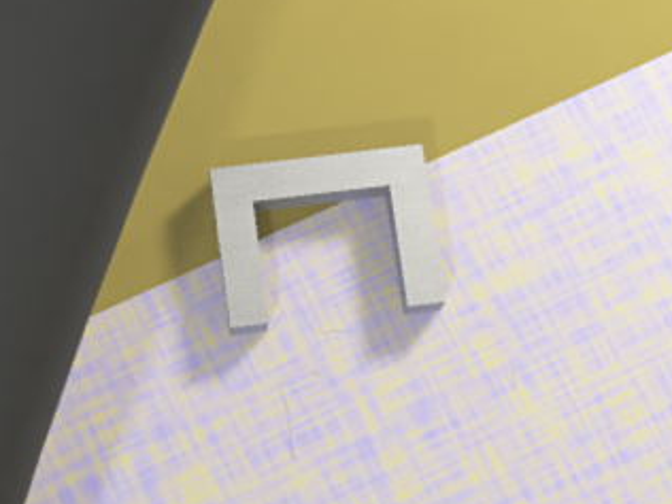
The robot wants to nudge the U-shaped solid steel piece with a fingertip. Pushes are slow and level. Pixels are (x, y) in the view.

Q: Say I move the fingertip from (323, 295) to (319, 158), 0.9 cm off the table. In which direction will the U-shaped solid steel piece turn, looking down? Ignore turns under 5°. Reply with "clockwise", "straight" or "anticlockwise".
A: straight
